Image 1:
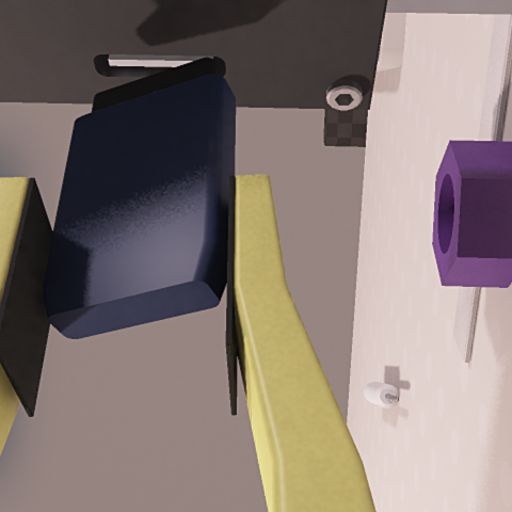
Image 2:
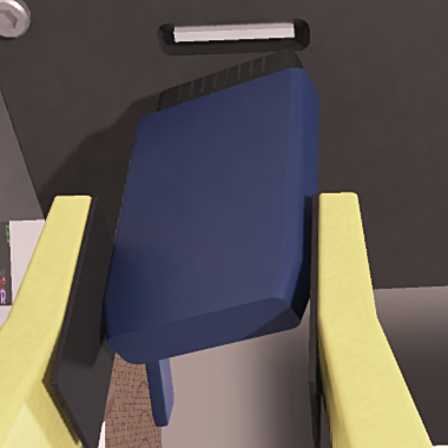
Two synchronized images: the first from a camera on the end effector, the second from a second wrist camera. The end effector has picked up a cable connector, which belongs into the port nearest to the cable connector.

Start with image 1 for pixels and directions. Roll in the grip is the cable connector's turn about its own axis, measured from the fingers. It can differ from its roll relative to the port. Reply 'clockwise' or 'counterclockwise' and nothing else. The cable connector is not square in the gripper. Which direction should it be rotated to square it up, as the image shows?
clockwise
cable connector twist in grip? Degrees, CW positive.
-21°
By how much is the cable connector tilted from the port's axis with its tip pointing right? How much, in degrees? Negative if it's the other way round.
-1
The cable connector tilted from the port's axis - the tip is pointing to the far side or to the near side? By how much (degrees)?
Far side, 7°
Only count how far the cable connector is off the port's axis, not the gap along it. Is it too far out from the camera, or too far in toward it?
Too far in toward the camera, 3.4 mm.
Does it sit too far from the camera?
No.
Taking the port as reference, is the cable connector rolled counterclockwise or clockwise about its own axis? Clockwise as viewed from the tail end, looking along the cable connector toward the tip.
Counterclockwise
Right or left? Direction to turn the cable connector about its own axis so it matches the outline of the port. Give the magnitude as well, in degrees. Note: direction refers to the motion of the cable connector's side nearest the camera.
Right, 21°
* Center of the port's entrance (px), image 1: [160, 66]
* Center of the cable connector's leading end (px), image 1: [156, 85]
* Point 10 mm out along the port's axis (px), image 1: [154, 107]
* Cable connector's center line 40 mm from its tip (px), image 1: [137, 265]
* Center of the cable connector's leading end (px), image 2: [230, 82]
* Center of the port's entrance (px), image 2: [234, 37]
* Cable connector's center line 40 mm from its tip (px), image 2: [208, 281]
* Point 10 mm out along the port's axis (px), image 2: [231, 70]
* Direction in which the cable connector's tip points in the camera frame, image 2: [0.00, -0.80, 0.60]
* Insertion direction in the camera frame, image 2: [-0.05, -0.72, 0.69]
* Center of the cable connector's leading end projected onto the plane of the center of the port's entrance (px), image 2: [232, 55]
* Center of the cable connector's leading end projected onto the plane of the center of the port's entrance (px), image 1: [161, 53]
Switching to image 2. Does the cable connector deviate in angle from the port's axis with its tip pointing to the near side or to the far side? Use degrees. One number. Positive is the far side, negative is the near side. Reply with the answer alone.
-7
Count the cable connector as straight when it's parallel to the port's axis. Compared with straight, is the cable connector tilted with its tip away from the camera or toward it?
It's tilted with its tip toward the camera.
